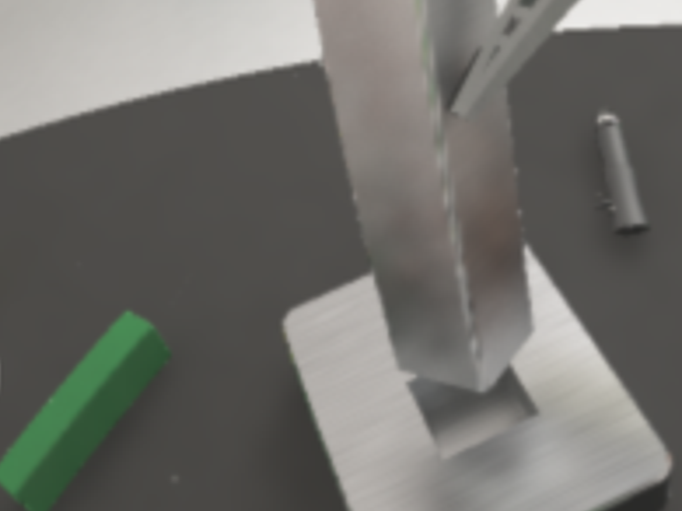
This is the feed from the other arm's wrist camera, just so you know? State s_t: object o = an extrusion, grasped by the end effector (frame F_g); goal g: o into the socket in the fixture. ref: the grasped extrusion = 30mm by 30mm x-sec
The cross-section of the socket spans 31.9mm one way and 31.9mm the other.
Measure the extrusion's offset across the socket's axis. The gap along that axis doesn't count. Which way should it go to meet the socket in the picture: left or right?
Left
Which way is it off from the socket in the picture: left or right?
Right
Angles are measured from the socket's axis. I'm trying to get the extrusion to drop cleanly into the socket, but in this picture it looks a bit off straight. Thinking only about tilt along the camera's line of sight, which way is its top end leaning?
Away from the camera
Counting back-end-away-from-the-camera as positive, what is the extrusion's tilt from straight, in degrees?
14 degrees
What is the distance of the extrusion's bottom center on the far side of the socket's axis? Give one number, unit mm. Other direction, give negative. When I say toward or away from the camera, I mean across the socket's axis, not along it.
0.6
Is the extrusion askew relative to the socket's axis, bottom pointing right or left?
left
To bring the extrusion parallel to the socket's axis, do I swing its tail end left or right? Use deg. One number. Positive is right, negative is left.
-4
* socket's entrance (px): [470, 397]
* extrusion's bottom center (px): [466, 348]
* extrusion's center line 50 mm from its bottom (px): [436, 189]
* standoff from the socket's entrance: 22.4 mm
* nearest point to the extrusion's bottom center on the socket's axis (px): [457, 352]
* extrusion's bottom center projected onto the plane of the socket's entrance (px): [479, 393]
